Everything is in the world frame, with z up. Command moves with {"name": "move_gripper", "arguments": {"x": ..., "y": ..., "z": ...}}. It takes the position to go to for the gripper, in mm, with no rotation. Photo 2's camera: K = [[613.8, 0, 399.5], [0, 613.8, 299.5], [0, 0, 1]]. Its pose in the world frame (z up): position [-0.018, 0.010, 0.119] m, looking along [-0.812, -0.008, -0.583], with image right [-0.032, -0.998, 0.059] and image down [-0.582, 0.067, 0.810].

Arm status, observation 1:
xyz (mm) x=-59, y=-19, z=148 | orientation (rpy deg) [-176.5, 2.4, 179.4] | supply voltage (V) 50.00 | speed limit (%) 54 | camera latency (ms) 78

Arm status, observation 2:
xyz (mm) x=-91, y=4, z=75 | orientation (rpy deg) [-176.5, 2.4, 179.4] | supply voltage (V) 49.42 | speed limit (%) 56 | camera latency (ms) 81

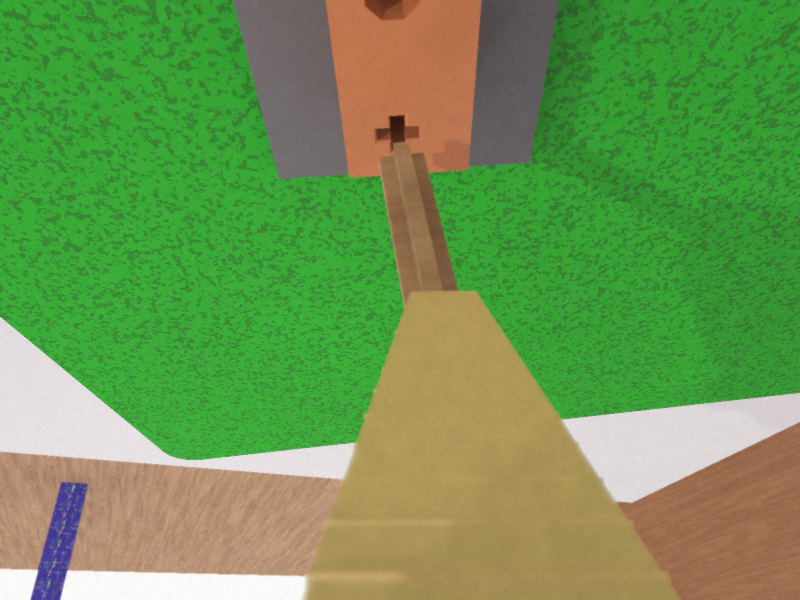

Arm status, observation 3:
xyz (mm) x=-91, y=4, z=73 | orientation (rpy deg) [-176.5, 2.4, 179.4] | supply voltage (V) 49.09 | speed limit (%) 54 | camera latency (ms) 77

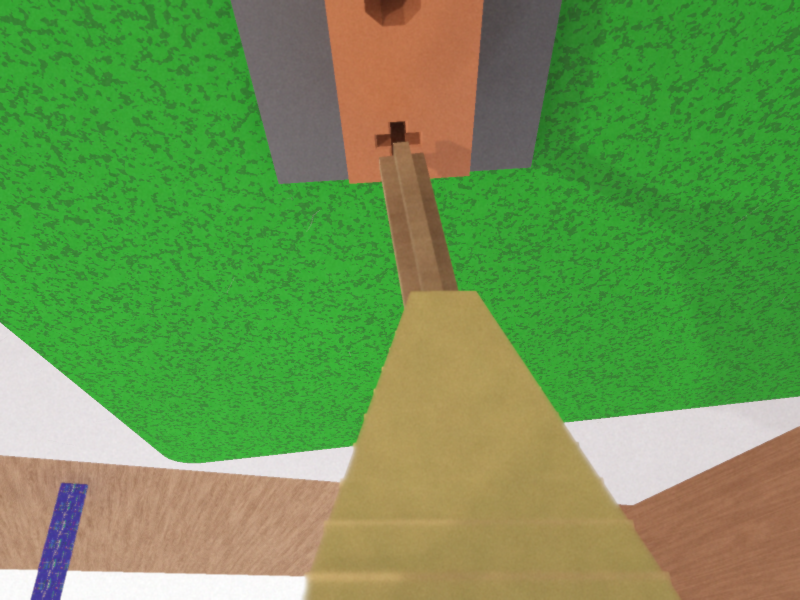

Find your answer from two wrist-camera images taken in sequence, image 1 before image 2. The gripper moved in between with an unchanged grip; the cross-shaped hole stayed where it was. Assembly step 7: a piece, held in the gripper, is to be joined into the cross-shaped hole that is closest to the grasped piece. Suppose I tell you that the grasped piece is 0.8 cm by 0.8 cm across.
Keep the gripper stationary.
{"name": "move_gripper", "arguments": {"x": -91, "y": 4, "z": 73}}
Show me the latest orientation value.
[-176.5, 2.4, 179.4]
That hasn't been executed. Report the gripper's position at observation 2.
x=-91, y=4, z=75
